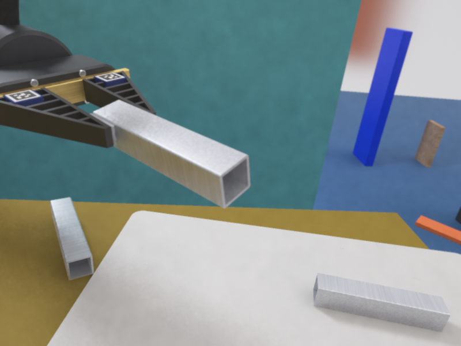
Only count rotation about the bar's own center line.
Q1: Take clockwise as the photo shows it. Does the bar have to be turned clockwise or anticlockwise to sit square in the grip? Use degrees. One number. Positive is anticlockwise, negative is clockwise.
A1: -10

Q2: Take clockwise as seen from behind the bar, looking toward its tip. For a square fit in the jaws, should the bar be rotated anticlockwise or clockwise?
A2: anticlockwise
